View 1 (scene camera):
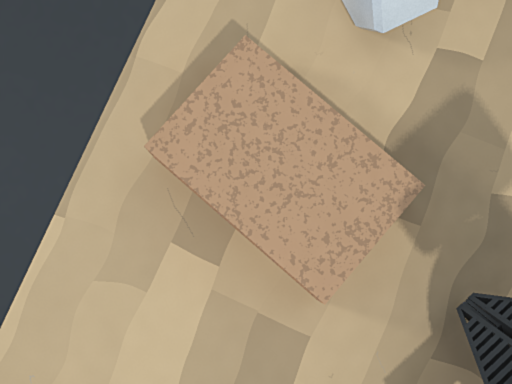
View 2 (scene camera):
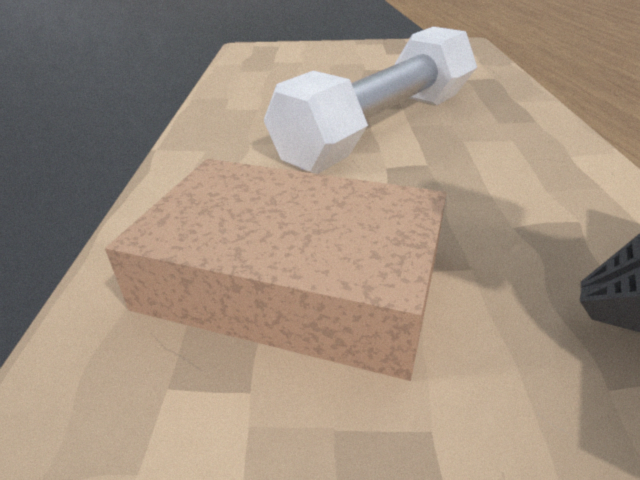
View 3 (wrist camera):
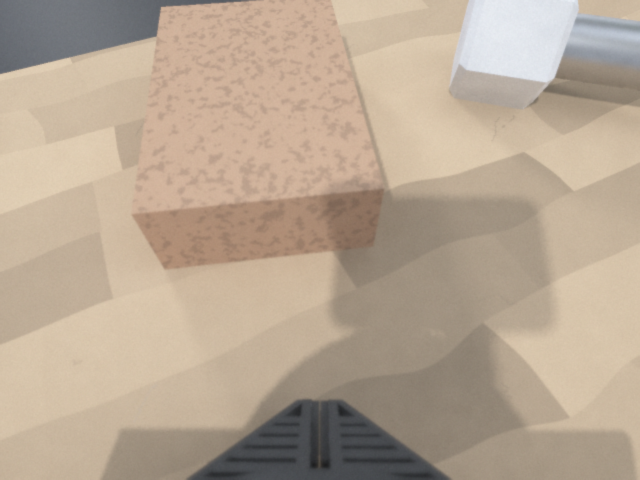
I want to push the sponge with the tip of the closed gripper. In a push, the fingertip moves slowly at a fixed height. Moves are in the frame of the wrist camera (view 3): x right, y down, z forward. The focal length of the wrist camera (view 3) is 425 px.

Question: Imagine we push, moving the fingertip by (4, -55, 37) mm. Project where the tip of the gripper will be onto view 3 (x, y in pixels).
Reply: (332, 204)

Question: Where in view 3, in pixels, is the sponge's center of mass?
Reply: (257, 115)

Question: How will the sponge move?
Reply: It slides, and turns counterclockwise by about 5° (seen from above).
